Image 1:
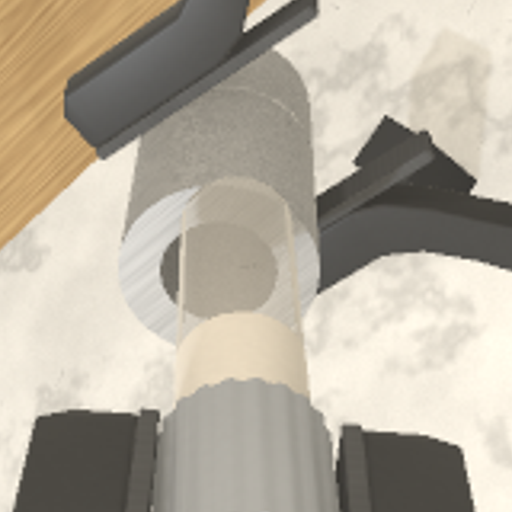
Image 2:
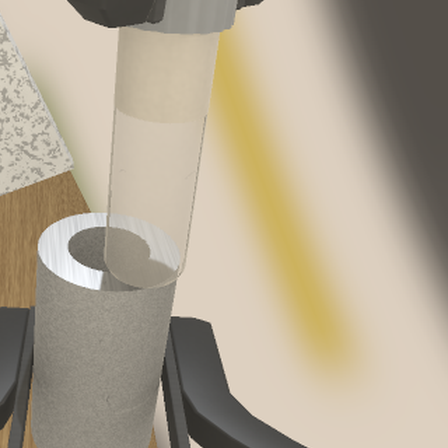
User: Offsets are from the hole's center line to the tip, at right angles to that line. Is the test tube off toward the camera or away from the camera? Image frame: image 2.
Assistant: toward the camera
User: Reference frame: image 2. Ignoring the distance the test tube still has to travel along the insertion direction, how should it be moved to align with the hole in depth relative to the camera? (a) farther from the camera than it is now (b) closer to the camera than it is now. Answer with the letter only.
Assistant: a
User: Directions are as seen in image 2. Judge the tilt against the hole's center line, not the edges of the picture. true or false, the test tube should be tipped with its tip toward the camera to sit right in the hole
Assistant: true
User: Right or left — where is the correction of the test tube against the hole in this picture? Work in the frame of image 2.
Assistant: Left
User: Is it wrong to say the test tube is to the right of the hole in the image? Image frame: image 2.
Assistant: No
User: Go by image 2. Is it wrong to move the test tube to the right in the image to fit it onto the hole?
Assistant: Yes
